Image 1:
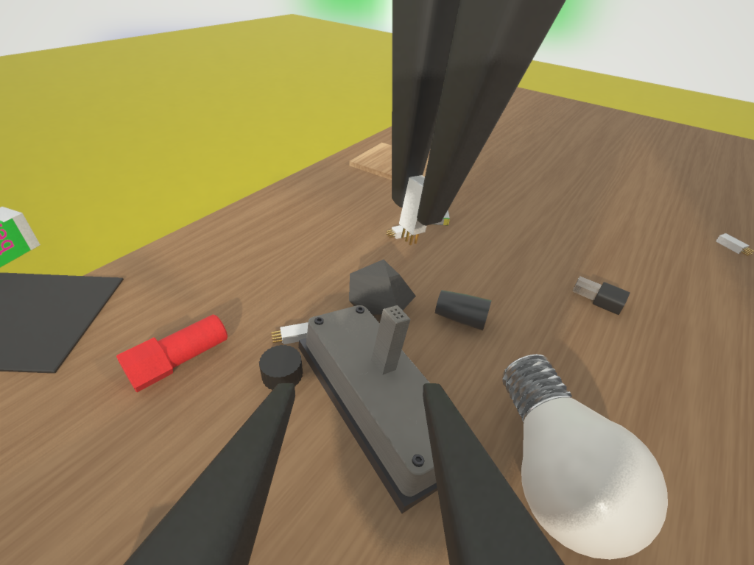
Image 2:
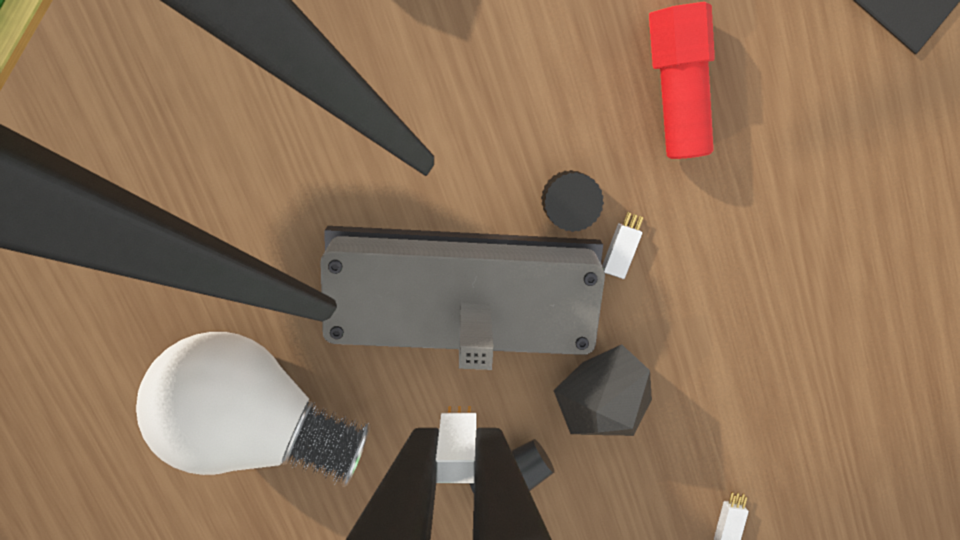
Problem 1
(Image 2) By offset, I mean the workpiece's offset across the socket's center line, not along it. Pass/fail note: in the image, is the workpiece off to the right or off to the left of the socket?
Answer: Off to the left
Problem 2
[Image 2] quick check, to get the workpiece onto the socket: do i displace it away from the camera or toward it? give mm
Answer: away from the camera, 9.2 mm
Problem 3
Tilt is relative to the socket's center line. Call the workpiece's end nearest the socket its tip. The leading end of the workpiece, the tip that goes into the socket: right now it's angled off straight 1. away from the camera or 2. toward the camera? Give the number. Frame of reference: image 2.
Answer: 1
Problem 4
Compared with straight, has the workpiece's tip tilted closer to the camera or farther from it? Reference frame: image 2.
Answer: Farther from the camera.
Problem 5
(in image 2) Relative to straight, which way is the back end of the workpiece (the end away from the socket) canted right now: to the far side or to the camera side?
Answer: Camera side
